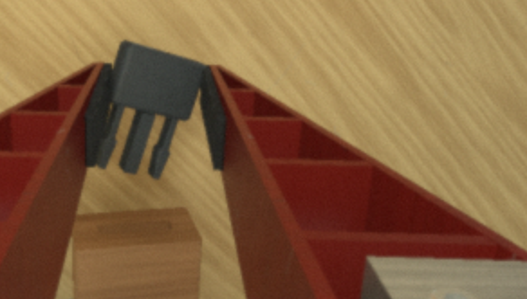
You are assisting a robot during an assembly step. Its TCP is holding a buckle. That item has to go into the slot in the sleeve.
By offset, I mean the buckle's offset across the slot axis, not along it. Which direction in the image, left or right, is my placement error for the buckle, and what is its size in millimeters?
Left, 2.3 mm
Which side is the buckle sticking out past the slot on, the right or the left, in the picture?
left
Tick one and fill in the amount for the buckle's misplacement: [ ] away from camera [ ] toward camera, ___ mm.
Away from camera, 3.1 mm
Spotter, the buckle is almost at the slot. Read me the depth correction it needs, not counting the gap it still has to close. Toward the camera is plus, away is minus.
+3.1 mm
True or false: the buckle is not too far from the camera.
False
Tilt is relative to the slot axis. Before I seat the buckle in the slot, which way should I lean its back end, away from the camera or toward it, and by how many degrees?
Toward the camera, by 9 degrees.
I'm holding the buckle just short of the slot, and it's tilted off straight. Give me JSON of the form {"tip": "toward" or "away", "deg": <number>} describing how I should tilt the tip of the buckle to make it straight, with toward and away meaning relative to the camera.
{"tip": "away", "deg": 9}
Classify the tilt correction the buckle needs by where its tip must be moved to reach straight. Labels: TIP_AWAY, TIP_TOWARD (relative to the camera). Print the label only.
TIP_AWAY
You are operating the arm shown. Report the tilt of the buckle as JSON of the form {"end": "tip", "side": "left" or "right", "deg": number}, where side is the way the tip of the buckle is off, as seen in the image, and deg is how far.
{"end": "tip", "side": "left", "deg": 17}
